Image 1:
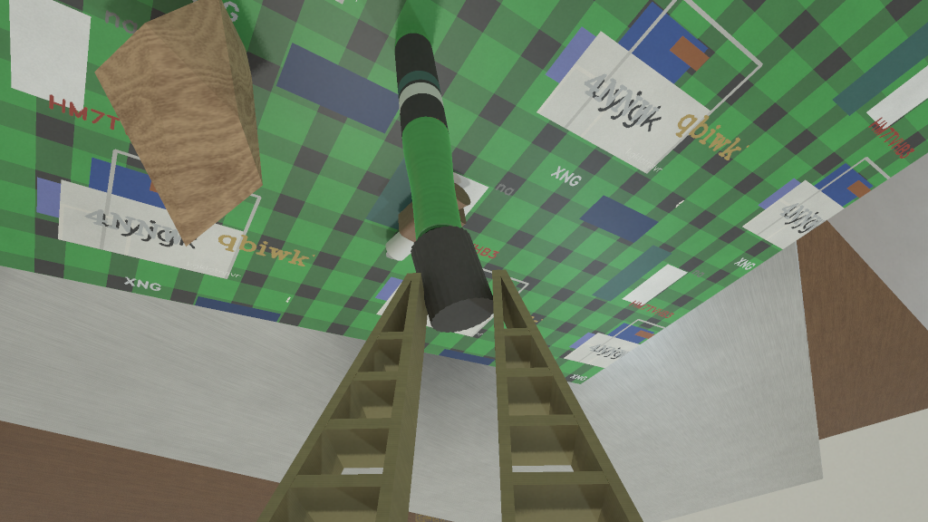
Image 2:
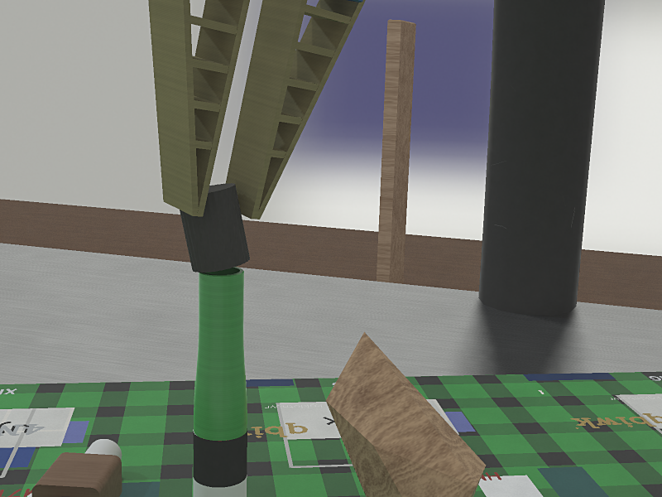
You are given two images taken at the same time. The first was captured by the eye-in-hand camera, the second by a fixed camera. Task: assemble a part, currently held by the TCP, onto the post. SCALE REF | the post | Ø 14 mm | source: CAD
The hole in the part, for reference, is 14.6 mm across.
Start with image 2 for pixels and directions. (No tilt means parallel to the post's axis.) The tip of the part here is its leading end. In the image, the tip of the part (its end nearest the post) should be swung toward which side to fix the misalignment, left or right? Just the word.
left
